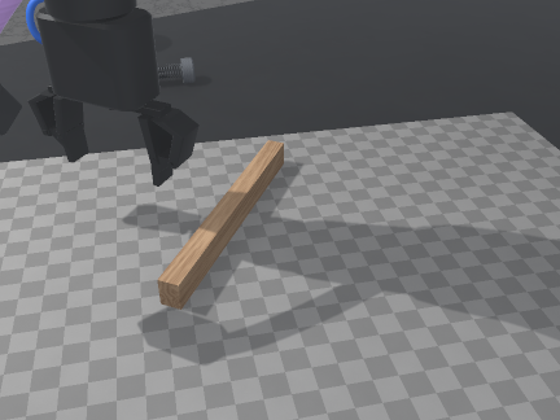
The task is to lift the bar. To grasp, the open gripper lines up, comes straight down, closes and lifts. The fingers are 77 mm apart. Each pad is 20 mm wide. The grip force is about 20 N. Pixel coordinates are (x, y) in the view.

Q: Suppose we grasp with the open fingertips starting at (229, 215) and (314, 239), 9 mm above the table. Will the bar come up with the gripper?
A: No.
